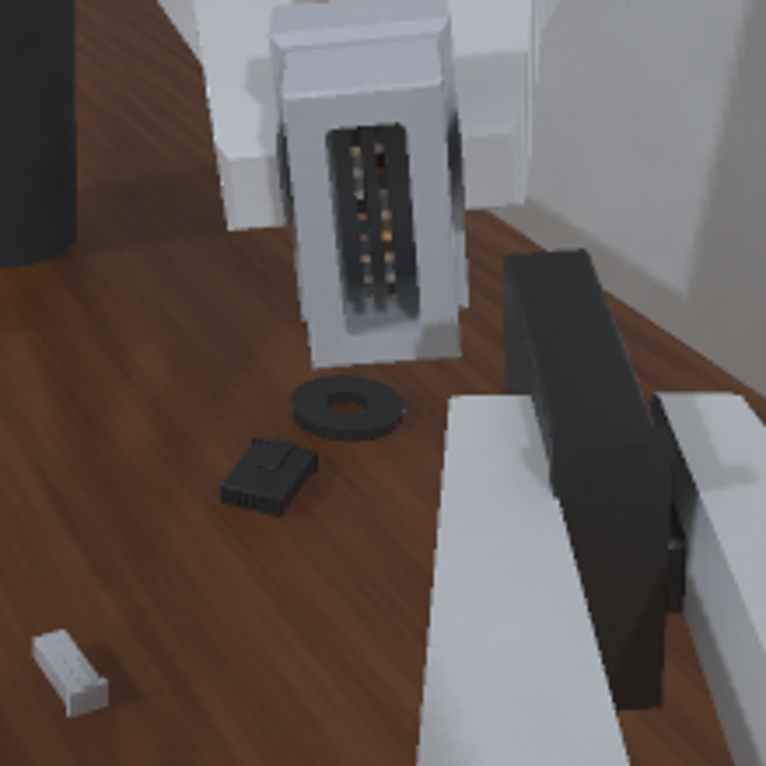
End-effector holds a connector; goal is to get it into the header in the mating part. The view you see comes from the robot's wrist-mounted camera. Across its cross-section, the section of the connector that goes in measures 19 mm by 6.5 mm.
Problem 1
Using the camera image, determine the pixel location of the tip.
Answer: (546, 360)

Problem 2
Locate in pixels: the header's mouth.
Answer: (374, 233)

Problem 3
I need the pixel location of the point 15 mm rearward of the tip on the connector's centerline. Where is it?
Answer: (576, 465)

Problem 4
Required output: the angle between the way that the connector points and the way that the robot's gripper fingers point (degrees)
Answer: 0

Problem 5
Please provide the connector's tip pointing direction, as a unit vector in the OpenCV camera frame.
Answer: [-0.01, -0.49, 0.87]

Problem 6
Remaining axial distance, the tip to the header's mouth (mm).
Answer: 16.1 mm

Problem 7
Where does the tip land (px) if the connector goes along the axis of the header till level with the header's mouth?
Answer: (525, 274)

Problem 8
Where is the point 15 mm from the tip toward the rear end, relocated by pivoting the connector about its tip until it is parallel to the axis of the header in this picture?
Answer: (570, 460)

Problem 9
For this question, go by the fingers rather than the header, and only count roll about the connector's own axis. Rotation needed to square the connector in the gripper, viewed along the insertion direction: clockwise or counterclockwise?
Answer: Clockwise

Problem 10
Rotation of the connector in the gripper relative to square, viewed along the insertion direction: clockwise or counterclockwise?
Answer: Counterclockwise

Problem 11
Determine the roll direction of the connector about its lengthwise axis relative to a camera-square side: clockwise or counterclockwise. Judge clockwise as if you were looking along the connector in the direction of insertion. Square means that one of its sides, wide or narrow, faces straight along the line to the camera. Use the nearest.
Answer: Clockwise

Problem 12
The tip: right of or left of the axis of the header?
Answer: Right

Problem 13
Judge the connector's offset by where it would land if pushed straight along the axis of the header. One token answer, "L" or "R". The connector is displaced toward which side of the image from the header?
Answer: R

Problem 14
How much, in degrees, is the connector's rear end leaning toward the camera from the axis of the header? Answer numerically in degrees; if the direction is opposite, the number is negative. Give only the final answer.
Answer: -2

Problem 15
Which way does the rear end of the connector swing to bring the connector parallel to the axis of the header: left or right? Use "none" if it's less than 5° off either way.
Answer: none

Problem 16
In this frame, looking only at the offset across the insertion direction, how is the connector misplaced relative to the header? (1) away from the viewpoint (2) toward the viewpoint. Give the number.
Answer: 1

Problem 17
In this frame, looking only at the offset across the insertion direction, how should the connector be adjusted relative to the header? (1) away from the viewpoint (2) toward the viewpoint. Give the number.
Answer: 2

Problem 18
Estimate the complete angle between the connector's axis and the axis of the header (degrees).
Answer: 2

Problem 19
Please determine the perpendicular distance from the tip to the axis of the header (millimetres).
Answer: 13.7
